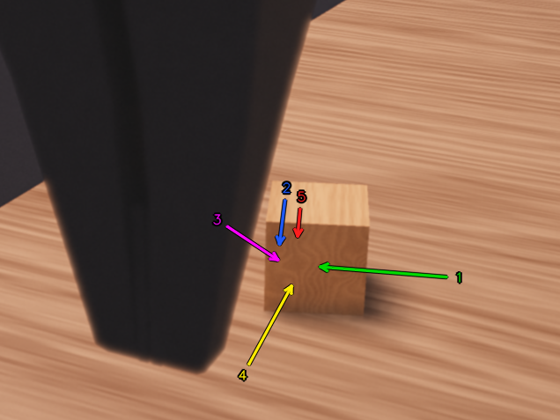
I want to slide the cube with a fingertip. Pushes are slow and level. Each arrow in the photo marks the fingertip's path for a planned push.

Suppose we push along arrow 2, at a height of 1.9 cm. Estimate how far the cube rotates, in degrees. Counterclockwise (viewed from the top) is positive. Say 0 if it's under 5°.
26
